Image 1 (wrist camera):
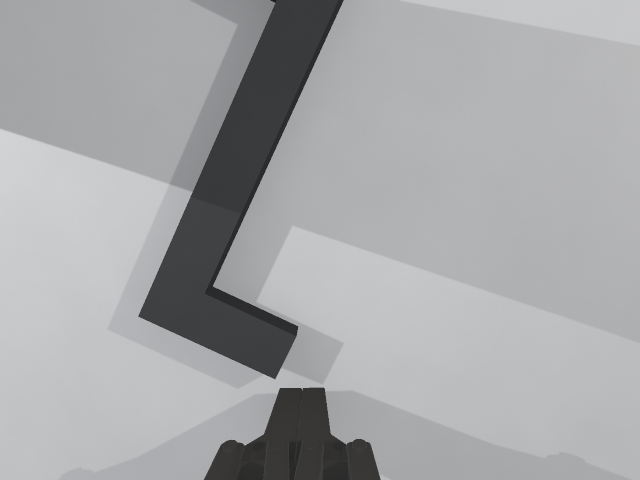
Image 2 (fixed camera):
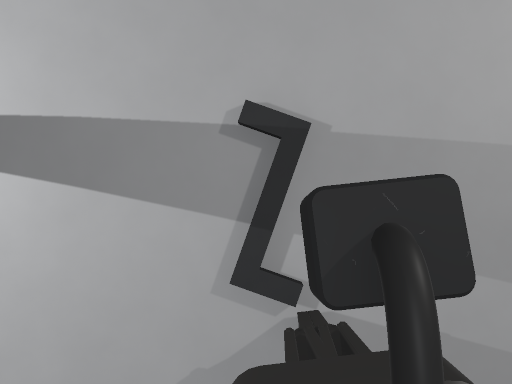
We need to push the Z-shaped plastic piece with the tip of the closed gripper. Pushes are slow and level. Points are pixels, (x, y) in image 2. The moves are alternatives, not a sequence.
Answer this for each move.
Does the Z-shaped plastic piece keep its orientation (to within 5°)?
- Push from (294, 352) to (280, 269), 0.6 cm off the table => Yes.
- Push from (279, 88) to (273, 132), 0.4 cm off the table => Yes.
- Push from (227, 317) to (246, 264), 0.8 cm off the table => Yes.
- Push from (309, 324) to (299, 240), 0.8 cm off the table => Yes.
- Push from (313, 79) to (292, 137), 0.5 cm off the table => Yes.
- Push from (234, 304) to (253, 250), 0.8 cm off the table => Yes.
